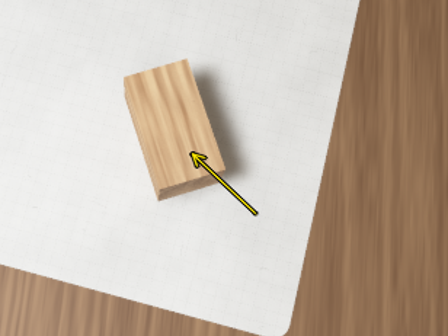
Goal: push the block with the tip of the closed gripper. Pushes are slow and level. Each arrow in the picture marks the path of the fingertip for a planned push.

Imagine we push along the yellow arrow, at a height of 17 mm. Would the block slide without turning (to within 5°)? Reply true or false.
true
